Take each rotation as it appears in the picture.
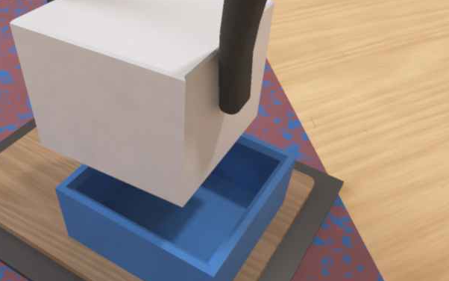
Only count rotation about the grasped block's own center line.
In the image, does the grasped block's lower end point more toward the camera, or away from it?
Away

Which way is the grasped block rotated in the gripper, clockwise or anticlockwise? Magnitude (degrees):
4° anticlockwise
